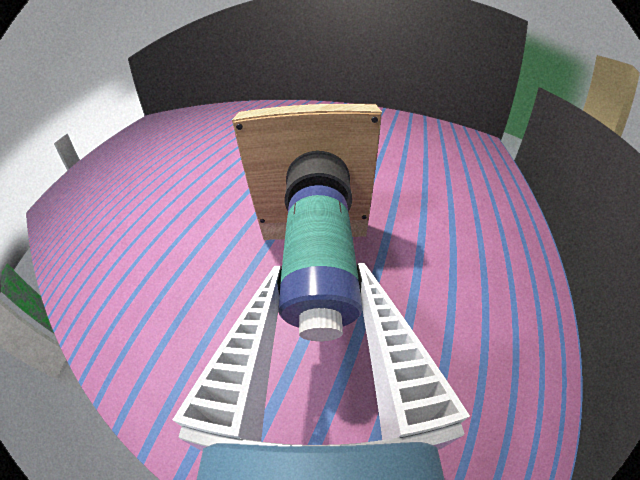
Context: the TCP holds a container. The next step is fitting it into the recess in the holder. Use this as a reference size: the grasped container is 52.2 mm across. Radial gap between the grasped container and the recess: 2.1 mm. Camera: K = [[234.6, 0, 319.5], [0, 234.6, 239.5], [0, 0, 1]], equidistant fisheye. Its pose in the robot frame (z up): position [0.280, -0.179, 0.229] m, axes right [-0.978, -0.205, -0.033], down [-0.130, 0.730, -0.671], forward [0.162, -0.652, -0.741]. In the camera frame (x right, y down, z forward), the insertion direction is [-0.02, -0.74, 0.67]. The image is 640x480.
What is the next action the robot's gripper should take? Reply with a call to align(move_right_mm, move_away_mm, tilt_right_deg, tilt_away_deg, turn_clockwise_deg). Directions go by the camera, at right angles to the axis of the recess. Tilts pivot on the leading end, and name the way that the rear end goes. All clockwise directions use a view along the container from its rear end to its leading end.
align(0.5, 0.0, 0, 0, 0)

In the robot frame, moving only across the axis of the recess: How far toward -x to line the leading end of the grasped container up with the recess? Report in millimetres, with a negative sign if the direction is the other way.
0

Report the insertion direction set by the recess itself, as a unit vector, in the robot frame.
[0.22, -0.98, 0.00]

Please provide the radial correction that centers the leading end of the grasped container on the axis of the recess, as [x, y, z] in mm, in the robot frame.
[-0.5, -0.1, 0.0]

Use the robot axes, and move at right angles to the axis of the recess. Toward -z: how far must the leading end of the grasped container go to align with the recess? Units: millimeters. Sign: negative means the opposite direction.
0

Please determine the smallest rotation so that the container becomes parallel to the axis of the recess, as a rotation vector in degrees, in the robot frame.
[0, 0, 0]

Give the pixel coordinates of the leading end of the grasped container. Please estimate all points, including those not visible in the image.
(318, 208)

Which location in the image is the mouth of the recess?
(318, 201)

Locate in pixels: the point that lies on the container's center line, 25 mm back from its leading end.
(318, 228)

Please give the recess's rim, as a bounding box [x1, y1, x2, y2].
[287, 176, 348, 223]

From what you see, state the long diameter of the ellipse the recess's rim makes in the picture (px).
61

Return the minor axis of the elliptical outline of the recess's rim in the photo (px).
47

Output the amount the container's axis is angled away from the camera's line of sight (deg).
40.2

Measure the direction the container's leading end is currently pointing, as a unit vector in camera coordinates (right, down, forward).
[-0.02, -0.74, 0.67]

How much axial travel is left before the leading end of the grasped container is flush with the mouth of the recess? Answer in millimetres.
9 mm

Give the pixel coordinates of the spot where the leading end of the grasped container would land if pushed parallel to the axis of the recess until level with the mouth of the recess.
(317, 201)

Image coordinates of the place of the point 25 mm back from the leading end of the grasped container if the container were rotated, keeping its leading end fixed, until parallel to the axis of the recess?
(318, 227)
